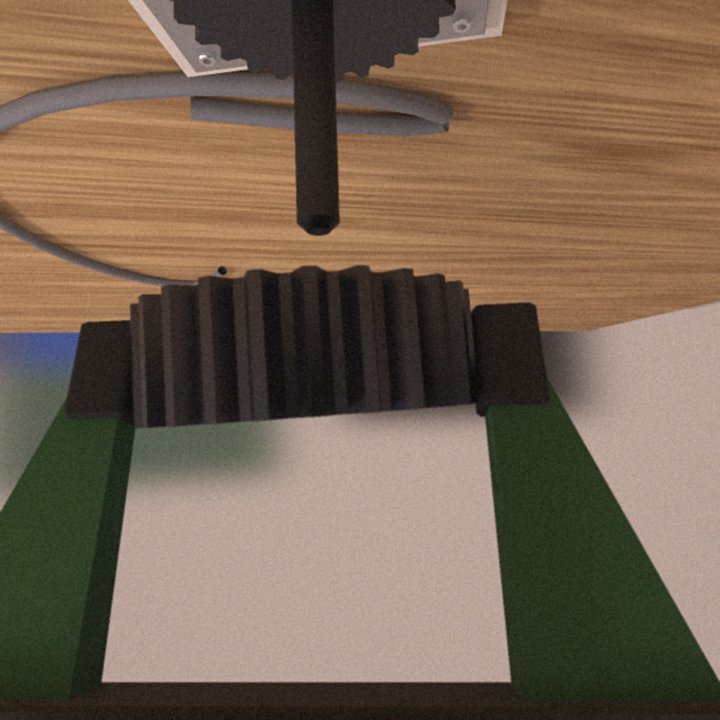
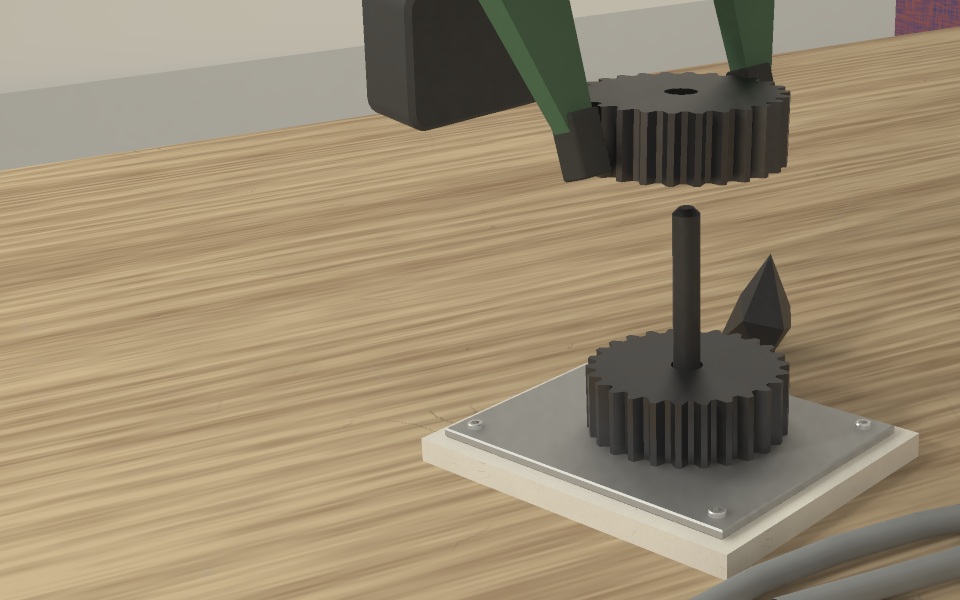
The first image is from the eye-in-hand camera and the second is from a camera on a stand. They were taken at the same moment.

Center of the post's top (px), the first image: (318, 232)
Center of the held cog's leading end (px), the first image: (305, 308)
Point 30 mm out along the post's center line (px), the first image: (323, 425)
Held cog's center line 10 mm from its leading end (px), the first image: (309, 373)
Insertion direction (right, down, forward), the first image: [-0.03, -1.00, 0.08]
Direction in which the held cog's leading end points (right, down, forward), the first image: [-0.07, -0.99, 0.08]
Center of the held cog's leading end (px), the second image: (679, 160)
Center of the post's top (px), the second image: (686, 207)
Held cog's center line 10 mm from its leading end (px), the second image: (680, 118)
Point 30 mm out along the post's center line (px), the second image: (685, 82)
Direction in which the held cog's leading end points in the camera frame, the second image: [0.02, 0.95, 0.32]
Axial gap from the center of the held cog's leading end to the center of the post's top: 12.0 mm
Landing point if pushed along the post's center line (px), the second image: (679, 209)
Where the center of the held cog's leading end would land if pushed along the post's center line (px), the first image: (303, 233)
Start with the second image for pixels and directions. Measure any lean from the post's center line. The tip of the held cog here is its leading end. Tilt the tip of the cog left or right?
Right
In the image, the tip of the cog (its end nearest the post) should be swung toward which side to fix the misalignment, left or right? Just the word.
right
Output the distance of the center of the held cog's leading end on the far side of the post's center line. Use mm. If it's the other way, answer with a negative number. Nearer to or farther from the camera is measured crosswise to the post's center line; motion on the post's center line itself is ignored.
-1.9
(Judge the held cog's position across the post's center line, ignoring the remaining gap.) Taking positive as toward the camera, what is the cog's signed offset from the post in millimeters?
+1.9 mm
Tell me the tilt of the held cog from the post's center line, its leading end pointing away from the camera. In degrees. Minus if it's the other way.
-1.5
